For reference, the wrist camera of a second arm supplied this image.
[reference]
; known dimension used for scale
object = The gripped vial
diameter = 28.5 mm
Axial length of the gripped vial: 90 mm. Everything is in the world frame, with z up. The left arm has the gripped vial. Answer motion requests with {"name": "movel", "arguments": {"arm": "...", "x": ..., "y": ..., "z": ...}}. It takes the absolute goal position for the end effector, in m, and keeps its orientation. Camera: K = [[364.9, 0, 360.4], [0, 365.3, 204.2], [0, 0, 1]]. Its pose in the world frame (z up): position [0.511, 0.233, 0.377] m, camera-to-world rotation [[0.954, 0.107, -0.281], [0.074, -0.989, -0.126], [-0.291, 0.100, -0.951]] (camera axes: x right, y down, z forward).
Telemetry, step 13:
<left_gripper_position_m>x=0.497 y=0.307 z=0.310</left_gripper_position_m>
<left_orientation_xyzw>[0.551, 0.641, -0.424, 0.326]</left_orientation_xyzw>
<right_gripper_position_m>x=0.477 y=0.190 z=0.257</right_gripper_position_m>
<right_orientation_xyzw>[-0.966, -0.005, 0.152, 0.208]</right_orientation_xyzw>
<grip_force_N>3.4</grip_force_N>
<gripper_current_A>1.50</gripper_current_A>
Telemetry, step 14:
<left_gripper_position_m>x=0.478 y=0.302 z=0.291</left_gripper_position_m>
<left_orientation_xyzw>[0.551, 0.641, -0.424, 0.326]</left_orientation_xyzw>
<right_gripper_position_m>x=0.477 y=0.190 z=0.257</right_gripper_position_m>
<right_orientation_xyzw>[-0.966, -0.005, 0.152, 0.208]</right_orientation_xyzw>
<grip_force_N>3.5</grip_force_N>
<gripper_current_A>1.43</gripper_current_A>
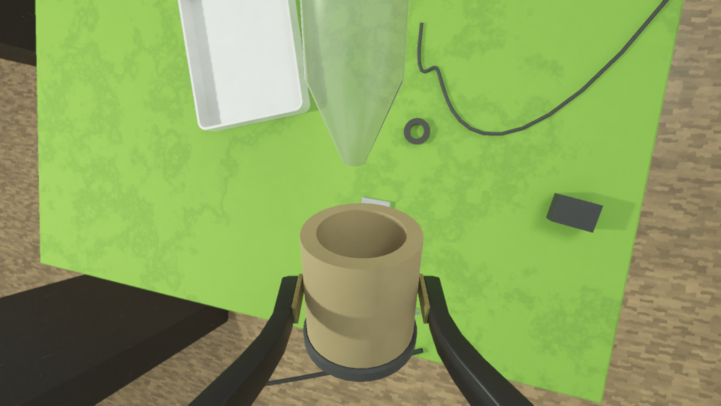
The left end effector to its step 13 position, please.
{"name": "movel", "arguments": {"arm": "left", "x": 0.497, "y": 0.307, "z": 0.310}}
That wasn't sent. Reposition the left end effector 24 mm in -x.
{"name": "movel", "arguments": {"arm": "left", "x": 0.454, "y": 0.302, "z": 0.291}}
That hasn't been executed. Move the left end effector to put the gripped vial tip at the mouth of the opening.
{"name": "movel", "arguments": {"arm": "left", "x": 0.482, "y": 0.279, "z": 0.288}}
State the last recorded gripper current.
1.43 A
